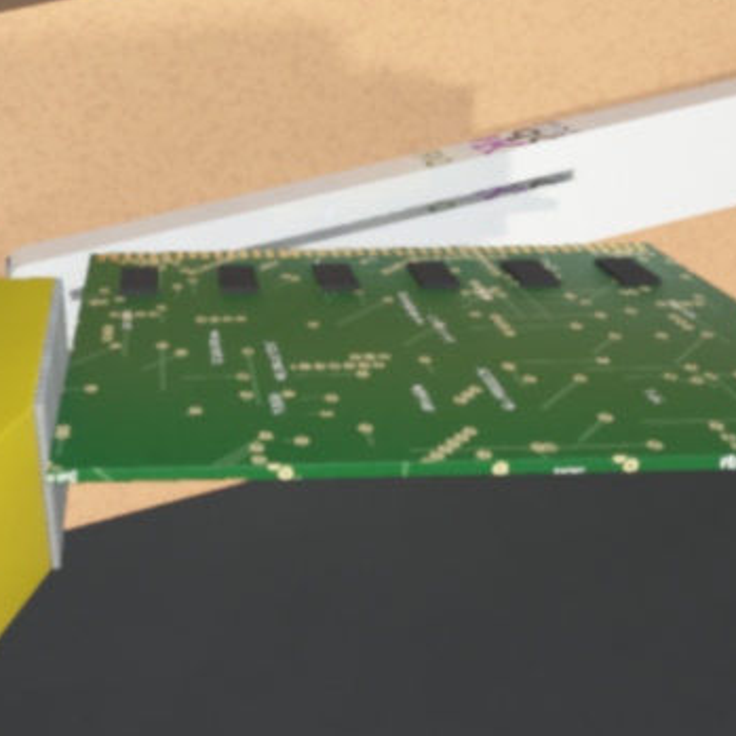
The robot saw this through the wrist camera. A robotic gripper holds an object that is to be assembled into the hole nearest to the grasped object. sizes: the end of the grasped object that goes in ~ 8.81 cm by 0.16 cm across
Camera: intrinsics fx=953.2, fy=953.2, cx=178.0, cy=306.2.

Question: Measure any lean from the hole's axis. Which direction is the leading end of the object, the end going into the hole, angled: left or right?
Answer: right
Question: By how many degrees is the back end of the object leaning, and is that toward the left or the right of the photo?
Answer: 10°, toward the left.
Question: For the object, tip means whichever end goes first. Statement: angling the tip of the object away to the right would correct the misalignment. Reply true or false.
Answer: false
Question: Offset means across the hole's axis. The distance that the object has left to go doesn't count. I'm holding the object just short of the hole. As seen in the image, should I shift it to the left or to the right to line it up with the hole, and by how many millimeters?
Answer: To the left, 3.0 mm
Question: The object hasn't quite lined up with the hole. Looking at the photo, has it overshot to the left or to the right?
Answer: It has overshot to the right.
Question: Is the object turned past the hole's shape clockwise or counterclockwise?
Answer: clockwise
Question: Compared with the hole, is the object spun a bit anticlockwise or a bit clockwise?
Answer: clockwise
